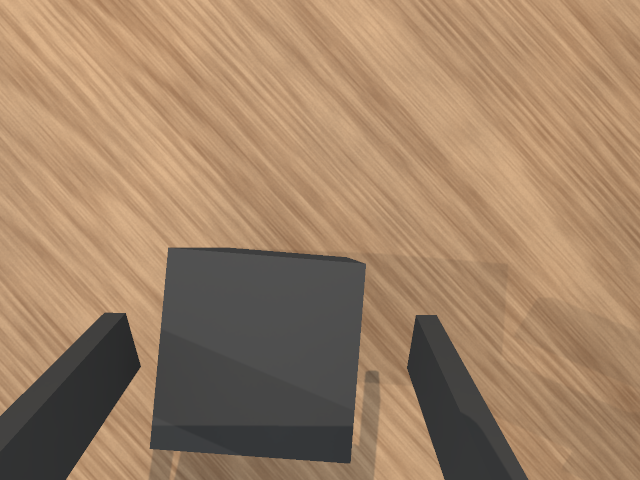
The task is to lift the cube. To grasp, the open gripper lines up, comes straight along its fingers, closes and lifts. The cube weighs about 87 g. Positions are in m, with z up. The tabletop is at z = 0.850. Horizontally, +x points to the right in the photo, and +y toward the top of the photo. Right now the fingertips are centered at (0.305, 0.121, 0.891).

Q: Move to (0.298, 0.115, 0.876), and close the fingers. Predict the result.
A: It's held firmly, and lifts cleanly.

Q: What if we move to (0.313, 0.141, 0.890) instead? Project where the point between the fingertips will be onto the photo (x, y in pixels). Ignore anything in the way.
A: (308, 255)

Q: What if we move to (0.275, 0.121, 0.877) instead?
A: (176, 322)

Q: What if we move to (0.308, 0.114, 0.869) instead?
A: (291, 339)
